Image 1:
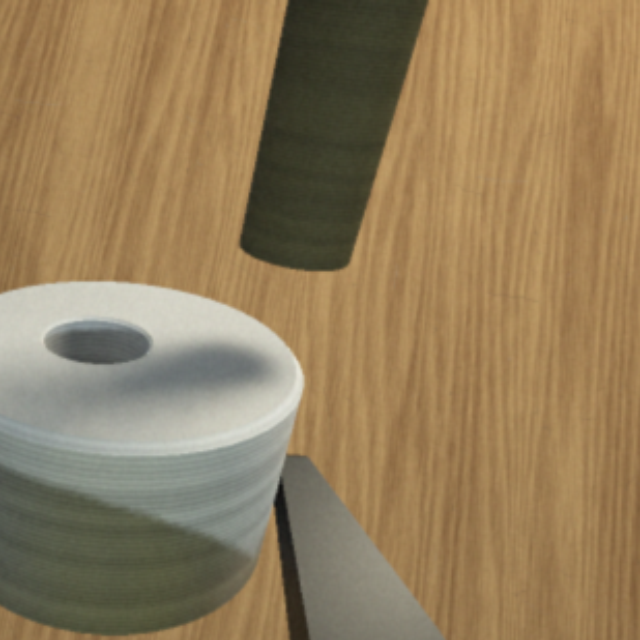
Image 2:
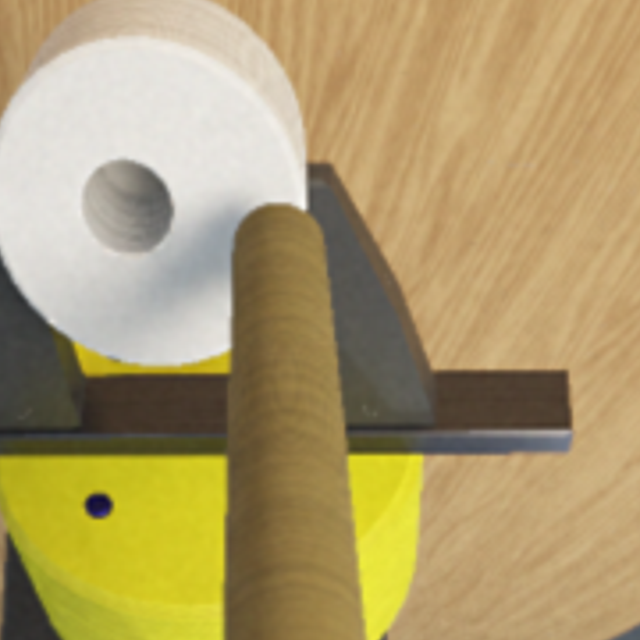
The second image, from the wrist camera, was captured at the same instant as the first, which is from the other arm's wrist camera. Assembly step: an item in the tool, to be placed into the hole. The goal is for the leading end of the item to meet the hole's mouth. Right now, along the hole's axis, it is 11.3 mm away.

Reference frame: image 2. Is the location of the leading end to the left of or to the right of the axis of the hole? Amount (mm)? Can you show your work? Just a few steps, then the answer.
Leading end at (278, 249), hole at (126, 209)
Gap along the axis ≈ 11.3 mm
Pushed straight in, it lands at (279, 213)
Its miss has a component of 151.8 px to the right
Scale that way ≈ 7.91 px/mm
Offset = 151.8 / 7.91 = 19.2 mm
Answer: 19.2 mm right
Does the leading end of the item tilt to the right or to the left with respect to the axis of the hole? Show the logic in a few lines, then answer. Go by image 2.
Leading end at (278, 249)
50 mm back along its center line: (287, 471)
If it were straight, that would be at (271, 471)
The difference has a component of 15.6 px to the right
At about 10.89 px/mm, that's 15.6 / 10.89 = 1.4 mm
Its back end leans asin(1.4 / 50) = 2° that way, so its leading end points to the left
Answer: left
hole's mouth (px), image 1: (97, 338)
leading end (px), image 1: (293, 251)
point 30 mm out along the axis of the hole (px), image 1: (114, 11)
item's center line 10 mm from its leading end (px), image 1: (321, 143)
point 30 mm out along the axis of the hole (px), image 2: (98, 313)
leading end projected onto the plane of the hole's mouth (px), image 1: (271, 354)
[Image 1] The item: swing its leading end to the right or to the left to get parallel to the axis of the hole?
right
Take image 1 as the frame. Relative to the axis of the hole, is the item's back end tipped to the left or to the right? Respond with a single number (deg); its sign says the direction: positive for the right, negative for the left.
+2
